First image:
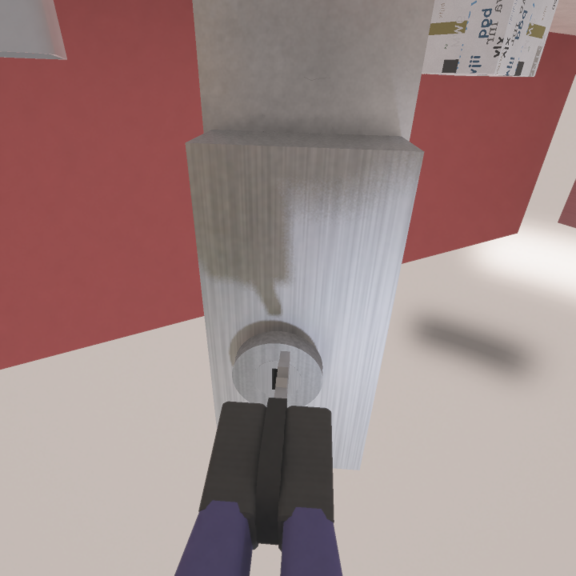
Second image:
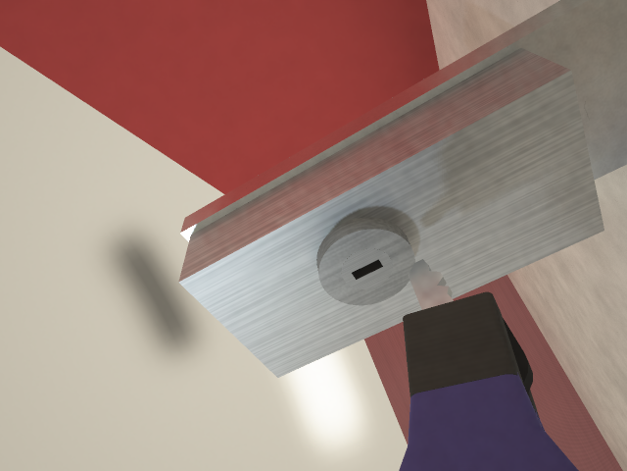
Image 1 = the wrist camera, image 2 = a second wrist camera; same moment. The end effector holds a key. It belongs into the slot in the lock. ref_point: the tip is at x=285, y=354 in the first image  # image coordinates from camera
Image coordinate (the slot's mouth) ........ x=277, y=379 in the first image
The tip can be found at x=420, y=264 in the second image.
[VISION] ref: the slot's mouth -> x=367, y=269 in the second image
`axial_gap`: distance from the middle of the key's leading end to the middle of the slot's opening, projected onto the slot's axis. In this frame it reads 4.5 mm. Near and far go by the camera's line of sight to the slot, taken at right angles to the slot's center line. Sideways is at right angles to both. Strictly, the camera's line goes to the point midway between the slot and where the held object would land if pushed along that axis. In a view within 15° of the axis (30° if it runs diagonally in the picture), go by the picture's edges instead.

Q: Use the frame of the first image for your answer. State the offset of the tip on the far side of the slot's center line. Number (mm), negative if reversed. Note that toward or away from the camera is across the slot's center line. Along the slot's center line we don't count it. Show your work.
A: The first image: tip at x=285, y=354, slot at x=277, y=379
The second image: tip at x=420, y=264, slot at x=367, y=269
Let g be the gap along the axis, d the offset away from the first image's camera, and s the offset to the right in the first image
s ≈ 1.4 mm
In the first image it looks -6.2 mm out along the axis: 0.7 g + 0.71 d - 0.01 s = -6.2
In the second image it looks 13.1 mm across the axis (right is positive): -0.99 d + 0.16 s = 13.1
Solving: g = 4.4 mm, d = -13.0 mm
Final answer: -13.0
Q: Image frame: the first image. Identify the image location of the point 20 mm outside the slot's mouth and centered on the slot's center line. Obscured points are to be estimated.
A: x=269, y=440
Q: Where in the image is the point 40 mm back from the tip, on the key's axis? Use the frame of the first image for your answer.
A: x=267, y=522
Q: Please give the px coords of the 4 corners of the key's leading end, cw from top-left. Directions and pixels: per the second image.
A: x=414, y=263, x=422, y=259, x=426, y=265, x=418, y=269
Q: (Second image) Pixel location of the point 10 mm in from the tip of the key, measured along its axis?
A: x=432, y=290
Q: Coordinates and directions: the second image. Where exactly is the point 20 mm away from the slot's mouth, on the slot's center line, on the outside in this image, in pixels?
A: x=383, y=325
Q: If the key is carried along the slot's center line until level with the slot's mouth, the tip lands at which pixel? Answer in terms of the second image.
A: x=415, y=253
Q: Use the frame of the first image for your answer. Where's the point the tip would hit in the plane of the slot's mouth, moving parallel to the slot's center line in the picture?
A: x=286, y=343
